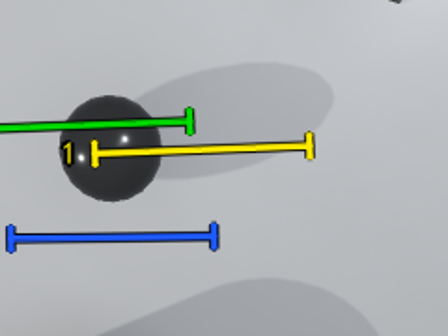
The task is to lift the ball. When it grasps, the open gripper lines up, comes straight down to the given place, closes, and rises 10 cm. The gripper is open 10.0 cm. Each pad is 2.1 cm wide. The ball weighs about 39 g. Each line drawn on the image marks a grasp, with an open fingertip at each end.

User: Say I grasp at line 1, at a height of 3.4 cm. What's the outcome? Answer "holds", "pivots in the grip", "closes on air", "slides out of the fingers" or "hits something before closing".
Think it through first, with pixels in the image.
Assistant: Open fingertips: (94, 153) and (309, 145)
Way in: a finger hits the ball at (90, 154).
Answer: hits something before closing
